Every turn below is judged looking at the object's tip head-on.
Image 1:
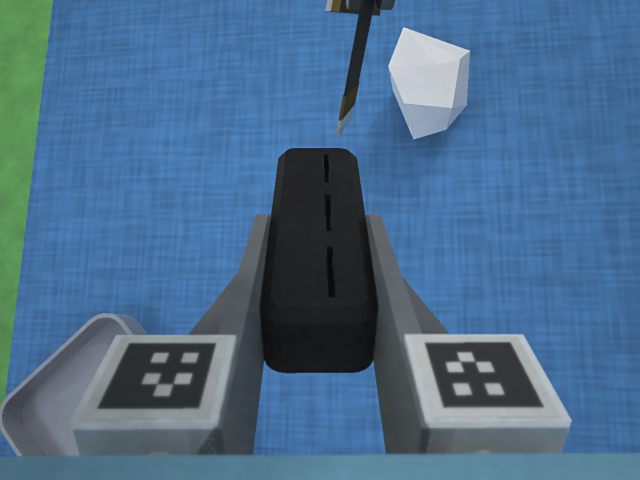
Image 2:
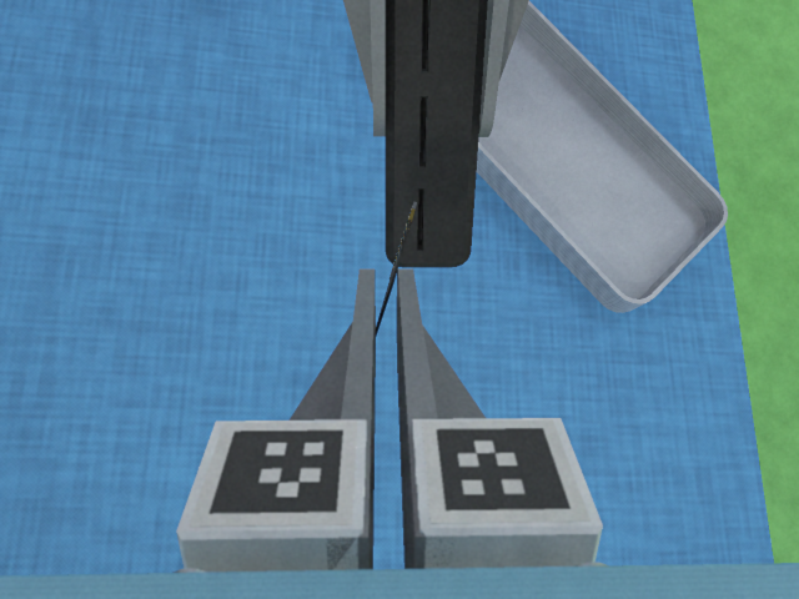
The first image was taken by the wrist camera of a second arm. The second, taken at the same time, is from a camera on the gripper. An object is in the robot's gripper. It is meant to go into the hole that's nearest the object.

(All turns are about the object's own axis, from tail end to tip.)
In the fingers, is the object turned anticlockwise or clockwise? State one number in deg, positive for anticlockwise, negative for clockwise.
+16
